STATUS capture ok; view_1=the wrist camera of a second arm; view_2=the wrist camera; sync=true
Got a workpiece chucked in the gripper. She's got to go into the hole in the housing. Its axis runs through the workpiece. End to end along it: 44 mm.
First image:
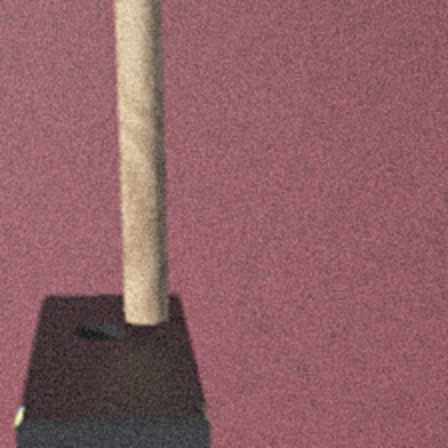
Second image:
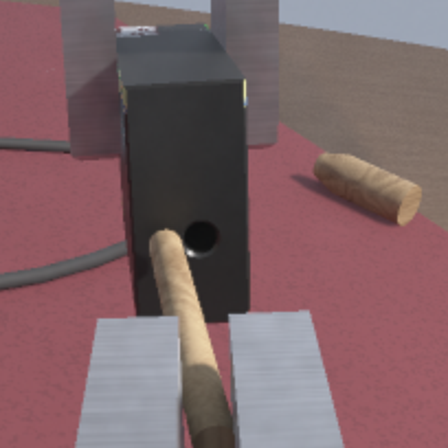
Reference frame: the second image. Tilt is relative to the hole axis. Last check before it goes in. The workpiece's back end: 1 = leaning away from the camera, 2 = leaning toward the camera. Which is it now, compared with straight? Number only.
1

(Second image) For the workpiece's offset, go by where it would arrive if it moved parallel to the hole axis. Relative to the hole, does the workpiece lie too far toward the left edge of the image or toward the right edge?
It lies too far toward the left edge.

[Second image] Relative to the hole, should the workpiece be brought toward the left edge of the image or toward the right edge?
It should be brought toward the right edge.
